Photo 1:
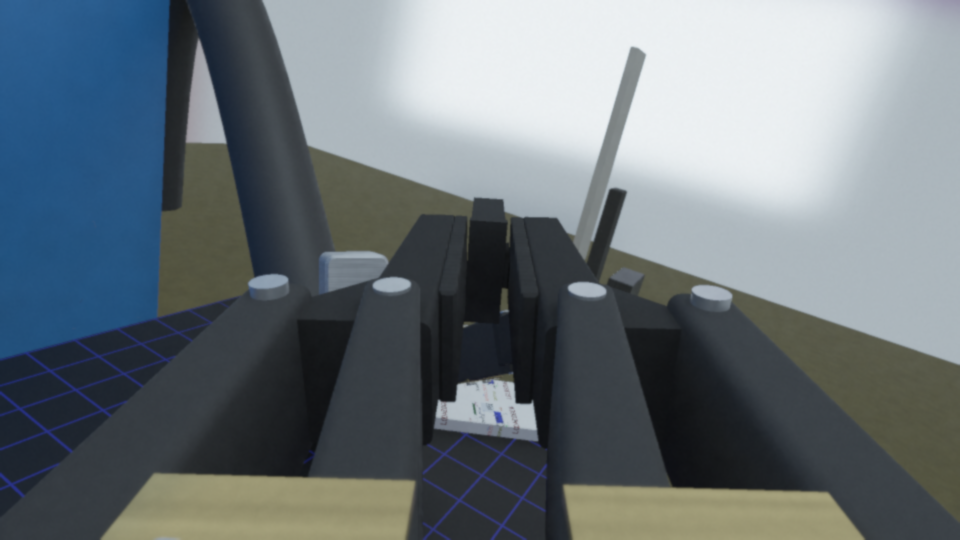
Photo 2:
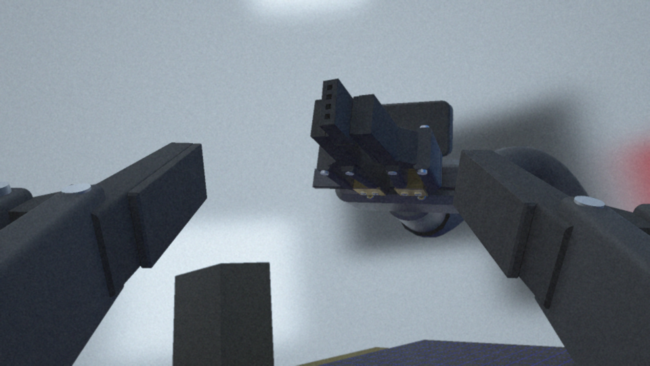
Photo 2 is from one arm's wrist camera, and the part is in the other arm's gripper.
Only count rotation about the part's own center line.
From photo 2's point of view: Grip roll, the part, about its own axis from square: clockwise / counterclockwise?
counterclockwise
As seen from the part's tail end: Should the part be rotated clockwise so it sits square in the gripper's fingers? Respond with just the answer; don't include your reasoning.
no
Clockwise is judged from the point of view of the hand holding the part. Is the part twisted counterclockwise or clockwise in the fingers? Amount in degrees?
clockwise, 3°
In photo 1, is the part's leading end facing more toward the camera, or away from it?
away
